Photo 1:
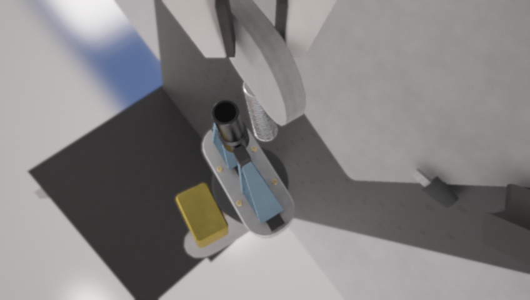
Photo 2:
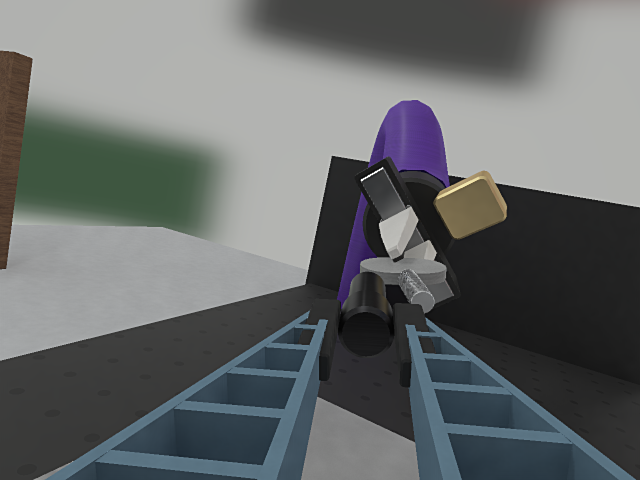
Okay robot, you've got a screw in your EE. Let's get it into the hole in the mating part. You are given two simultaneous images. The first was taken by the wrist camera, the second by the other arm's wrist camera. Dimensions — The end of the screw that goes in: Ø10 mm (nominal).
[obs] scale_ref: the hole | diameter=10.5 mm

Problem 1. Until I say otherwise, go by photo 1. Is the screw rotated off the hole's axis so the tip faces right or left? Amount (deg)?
Right, 0.7 deg
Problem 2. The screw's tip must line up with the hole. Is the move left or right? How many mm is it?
Left, 15.2 mm
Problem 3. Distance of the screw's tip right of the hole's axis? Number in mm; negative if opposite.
15.2
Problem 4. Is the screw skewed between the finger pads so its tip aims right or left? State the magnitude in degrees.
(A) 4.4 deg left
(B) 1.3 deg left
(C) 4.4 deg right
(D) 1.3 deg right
C
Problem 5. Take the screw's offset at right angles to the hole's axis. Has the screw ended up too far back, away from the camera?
No
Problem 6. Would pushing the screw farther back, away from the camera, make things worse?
No
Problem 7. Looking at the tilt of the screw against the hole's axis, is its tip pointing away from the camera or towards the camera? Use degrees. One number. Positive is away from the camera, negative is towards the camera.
-6.0
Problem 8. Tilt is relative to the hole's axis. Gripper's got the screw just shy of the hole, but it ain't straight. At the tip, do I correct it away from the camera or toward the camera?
Away
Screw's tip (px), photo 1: (265, 131)
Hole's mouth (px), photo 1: (225, 112)
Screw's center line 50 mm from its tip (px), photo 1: (252, 48)
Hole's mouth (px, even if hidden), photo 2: (367, 288)
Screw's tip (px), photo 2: (422, 302)
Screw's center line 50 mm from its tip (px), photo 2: (401, 269)
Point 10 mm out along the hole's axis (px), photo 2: (368, 279)
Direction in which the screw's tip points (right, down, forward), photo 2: [-0.02, 0.20, -0.98]
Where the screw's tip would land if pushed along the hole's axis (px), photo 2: (426, 314)
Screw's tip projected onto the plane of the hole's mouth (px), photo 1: (266, 140)
